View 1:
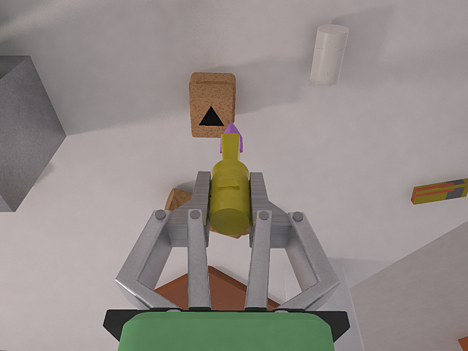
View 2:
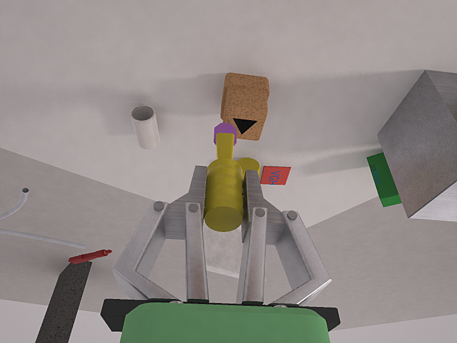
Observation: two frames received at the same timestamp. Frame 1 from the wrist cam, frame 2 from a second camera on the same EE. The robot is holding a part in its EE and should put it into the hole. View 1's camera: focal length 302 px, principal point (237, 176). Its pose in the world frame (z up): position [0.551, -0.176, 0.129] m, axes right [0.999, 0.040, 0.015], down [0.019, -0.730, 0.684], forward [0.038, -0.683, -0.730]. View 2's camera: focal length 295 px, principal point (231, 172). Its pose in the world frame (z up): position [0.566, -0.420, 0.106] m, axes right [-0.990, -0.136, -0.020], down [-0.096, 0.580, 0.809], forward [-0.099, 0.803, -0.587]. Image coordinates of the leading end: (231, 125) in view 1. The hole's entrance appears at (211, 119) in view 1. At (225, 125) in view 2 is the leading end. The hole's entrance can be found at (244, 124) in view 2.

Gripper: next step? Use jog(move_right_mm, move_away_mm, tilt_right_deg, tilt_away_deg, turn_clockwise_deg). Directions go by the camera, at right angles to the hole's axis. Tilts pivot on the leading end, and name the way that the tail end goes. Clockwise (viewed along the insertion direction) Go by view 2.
jog(12.4, 3.2, -1, 5, 5)
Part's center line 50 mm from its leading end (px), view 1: (230, 185)
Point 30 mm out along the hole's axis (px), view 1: (208, 148)
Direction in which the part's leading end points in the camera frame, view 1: [0.00, -0.75, 0.66]
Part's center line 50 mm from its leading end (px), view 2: (224, 184)
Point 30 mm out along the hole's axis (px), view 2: (244, 159)
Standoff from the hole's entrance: 3.8 mm
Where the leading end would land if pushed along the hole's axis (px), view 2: (225, 120)
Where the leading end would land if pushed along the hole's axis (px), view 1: (231, 121)
